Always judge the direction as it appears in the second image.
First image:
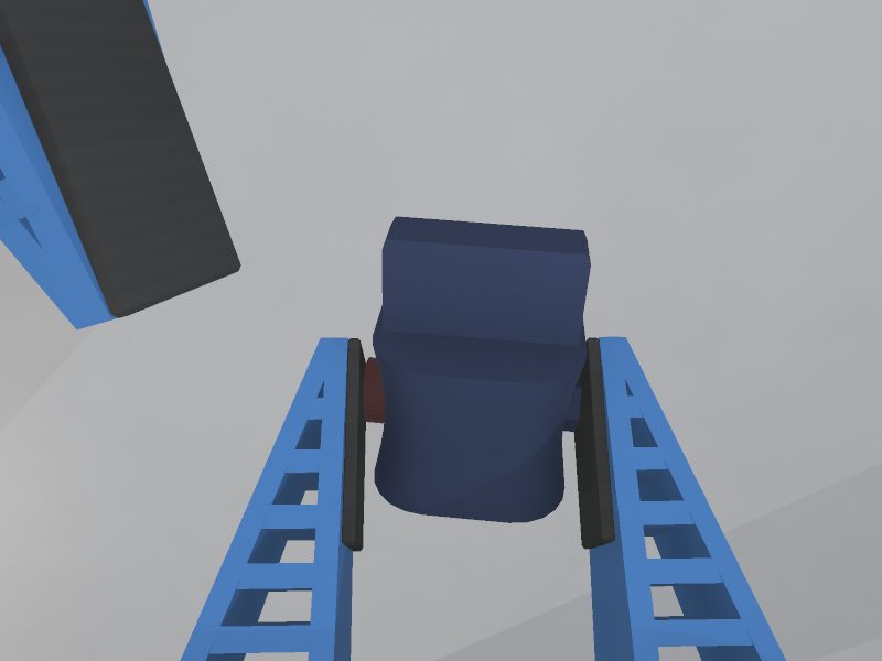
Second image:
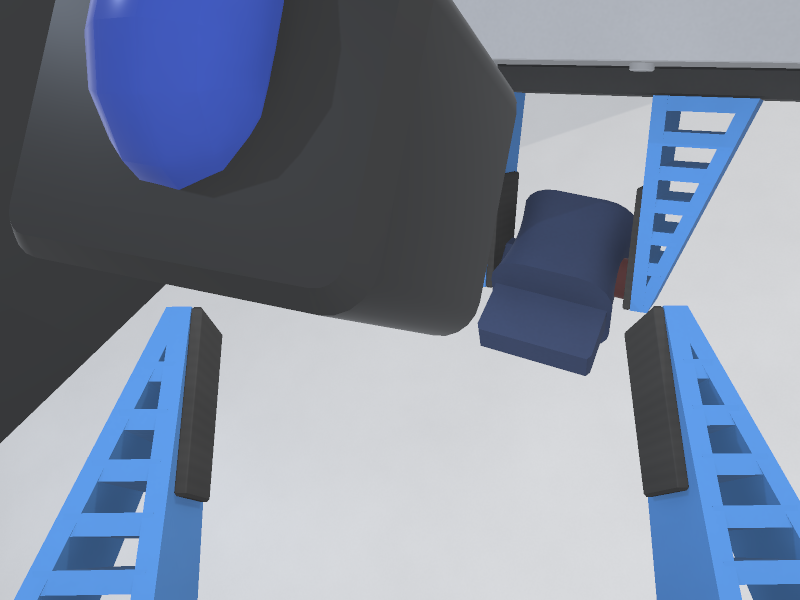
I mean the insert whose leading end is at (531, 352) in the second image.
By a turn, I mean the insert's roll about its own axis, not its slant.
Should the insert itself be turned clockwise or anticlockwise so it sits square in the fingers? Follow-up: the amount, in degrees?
6.6° anticlockwise
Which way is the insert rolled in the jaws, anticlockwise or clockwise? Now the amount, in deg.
6.6° clockwise
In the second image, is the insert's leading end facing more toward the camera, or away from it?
toward
